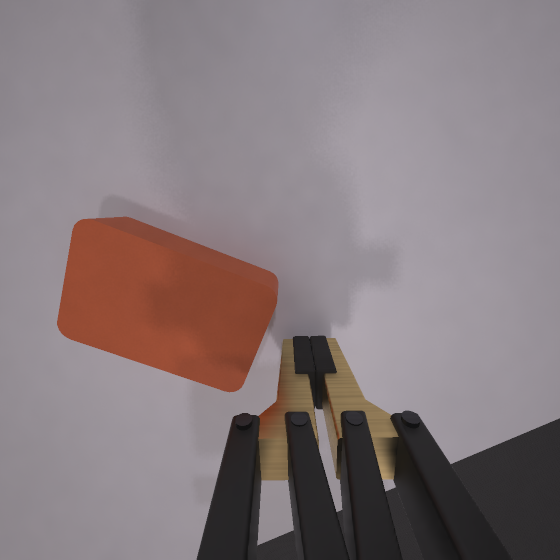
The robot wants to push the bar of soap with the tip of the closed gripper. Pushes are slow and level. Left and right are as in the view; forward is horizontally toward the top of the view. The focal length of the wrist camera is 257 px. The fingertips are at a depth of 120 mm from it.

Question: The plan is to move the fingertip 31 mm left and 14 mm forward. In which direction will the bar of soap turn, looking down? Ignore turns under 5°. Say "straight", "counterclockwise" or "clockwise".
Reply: straight

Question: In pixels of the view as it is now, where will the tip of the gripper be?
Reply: [241, 324]

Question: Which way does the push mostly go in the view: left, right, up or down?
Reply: left

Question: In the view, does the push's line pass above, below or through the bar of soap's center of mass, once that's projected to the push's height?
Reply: Through it
